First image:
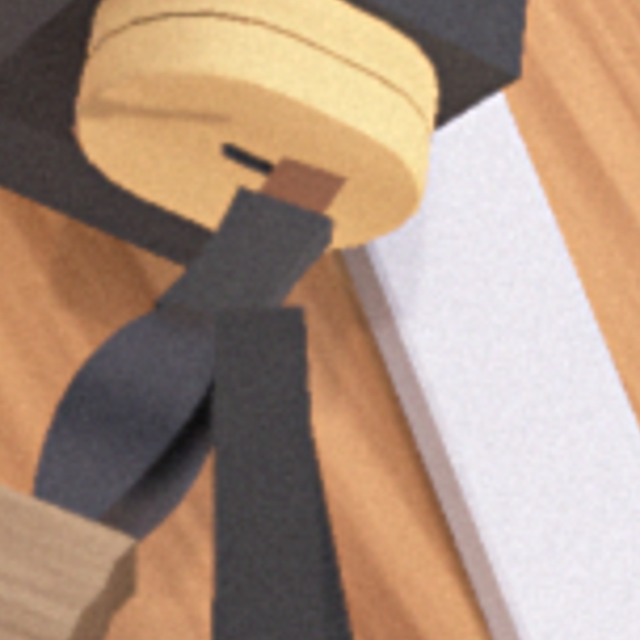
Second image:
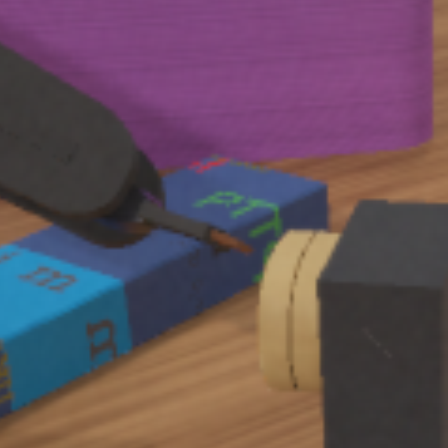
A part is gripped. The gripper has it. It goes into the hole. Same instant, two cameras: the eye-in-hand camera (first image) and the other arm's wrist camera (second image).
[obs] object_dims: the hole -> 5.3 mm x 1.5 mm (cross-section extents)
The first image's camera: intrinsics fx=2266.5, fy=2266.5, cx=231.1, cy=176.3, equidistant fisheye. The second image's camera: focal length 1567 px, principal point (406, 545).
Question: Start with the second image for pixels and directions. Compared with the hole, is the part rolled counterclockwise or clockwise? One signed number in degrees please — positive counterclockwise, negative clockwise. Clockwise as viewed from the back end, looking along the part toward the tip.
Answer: 36

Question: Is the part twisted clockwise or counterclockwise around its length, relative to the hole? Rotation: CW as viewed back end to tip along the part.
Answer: counterclockwise

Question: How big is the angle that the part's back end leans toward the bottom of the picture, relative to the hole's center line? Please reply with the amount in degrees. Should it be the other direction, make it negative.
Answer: -14

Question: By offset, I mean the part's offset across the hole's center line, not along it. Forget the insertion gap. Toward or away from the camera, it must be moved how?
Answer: Away from the camera

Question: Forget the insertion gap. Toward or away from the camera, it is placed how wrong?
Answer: Too much toward the camera

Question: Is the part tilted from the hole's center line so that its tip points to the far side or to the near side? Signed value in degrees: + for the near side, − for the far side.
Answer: 21

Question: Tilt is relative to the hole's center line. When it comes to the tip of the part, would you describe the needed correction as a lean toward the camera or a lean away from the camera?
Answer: Away
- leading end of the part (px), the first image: (314, 172)
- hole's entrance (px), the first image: (252, 162)
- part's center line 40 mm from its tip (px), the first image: (9, 609)
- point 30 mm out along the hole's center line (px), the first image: (186, 568)
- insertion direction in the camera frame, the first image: [0.14, -0.85, 0.51]
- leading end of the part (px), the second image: (245, 247)
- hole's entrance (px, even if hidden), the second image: (279, 305)
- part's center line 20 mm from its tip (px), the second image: (134, 208)
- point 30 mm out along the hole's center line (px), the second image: (74, 293)
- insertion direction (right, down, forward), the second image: [0.99, 0.08, -0.15]
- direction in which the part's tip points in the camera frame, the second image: [0.83, 0.36, -0.43]
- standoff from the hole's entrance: 4 mm
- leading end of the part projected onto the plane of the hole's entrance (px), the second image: (276, 249)
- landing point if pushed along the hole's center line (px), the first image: (323, 116)
